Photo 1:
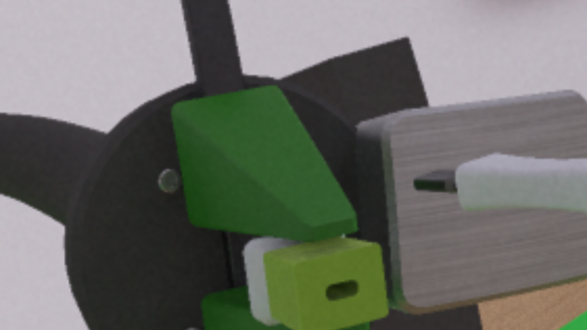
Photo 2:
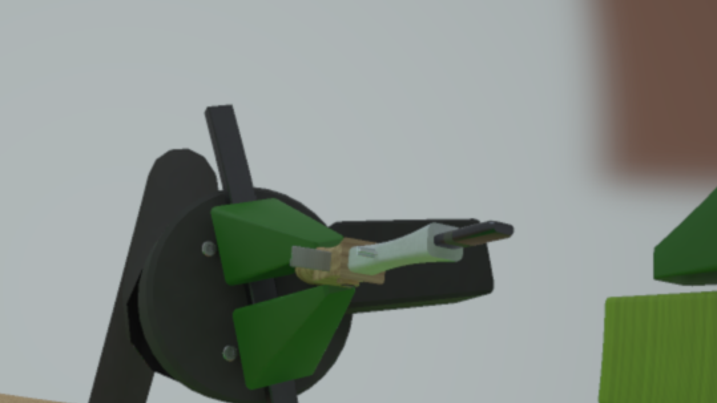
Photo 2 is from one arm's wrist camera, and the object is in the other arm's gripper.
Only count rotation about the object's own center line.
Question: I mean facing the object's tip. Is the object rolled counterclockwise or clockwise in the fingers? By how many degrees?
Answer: clockwise, 18 degrees
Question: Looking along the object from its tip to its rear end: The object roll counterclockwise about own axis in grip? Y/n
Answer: no
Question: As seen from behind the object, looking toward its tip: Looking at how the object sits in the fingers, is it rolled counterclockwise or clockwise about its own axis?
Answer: counterclockwise
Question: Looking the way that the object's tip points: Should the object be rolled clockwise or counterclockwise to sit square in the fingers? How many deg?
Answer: clockwise, 18 degrees
